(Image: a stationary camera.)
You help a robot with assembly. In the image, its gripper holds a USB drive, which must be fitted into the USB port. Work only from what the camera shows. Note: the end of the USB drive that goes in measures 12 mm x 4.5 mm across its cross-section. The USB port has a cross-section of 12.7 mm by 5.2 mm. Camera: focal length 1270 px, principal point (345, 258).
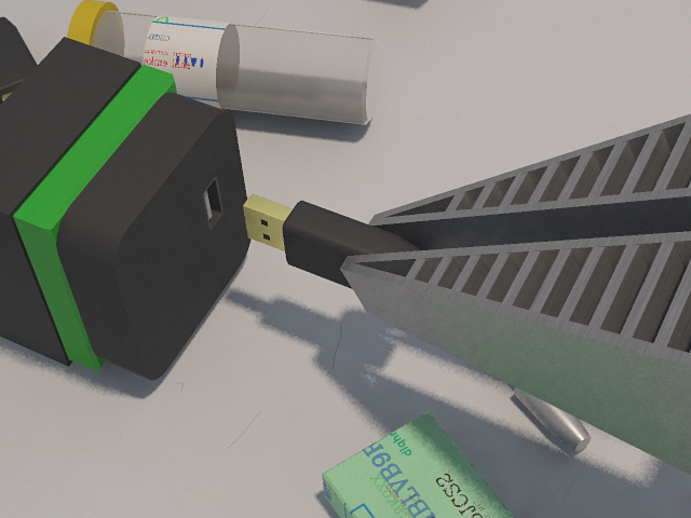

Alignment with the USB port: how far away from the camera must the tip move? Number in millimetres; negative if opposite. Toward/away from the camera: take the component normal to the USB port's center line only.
1
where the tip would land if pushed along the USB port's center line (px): (212, 201)
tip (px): (249, 215)

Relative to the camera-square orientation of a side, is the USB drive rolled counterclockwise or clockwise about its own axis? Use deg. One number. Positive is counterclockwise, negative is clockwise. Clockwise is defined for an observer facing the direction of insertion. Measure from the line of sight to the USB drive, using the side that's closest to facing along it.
-34.4
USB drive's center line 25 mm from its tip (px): (342, 250)
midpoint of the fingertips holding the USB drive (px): (370, 263)
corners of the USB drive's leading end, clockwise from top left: (251, 192), (256, 224), (247, 237), (241, 205)

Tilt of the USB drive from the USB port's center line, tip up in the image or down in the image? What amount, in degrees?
0.0 deg

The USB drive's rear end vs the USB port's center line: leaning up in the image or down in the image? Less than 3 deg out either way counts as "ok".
ok
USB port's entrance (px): (212, 203)
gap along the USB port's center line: 10 mm
